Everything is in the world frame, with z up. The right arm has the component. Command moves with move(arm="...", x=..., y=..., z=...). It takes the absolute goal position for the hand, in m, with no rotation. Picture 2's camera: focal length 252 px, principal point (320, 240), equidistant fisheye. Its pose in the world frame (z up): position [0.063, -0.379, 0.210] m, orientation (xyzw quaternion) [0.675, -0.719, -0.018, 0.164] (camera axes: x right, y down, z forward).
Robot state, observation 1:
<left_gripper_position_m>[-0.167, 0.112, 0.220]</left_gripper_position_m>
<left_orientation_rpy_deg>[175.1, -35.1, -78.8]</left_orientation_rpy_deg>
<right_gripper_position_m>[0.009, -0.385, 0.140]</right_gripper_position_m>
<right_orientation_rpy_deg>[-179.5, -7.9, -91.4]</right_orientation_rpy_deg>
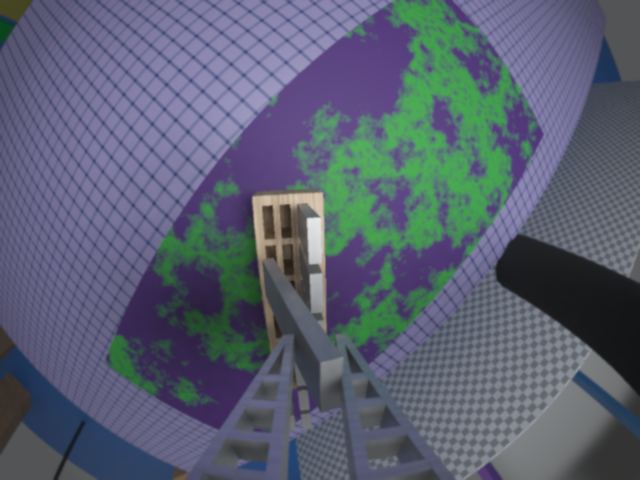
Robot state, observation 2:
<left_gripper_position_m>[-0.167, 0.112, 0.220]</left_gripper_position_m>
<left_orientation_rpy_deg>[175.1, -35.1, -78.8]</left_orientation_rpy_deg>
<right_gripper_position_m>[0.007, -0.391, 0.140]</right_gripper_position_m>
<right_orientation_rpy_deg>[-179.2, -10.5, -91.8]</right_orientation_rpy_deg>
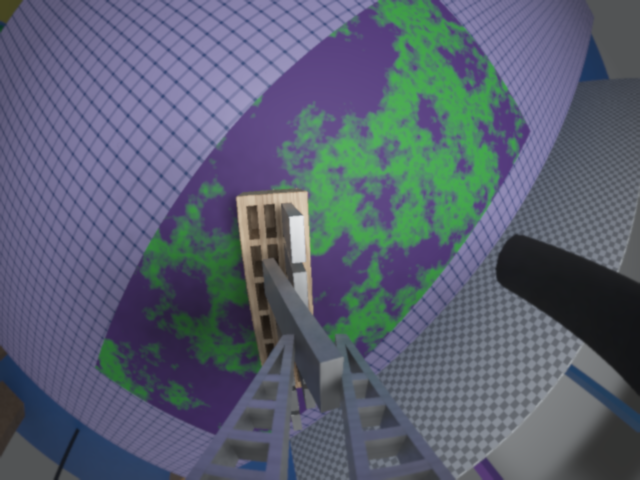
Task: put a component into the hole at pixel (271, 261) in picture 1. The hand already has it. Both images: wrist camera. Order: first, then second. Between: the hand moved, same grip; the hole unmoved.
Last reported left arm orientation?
[175.1, -35.1, -78.8]

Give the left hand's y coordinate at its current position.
0.112 m
